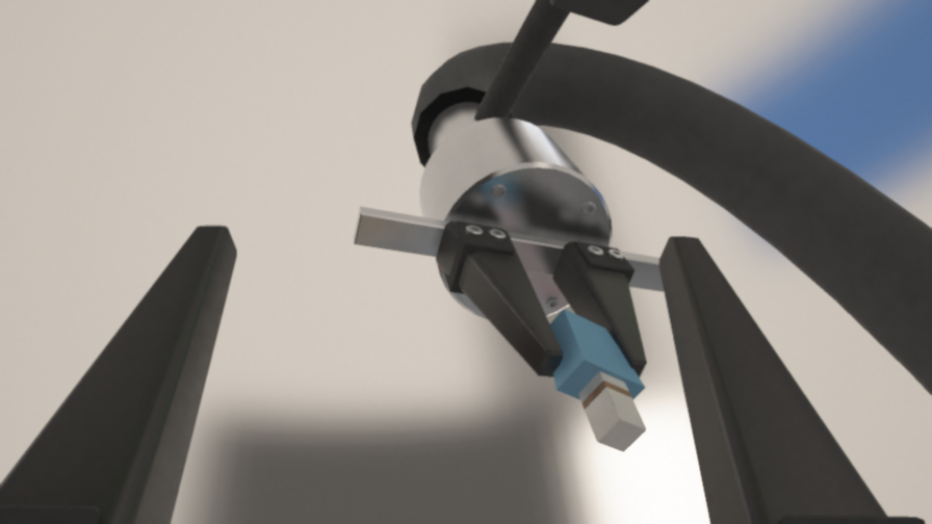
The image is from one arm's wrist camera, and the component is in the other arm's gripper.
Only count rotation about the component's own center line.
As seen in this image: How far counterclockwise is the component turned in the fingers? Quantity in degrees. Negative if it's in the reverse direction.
-18
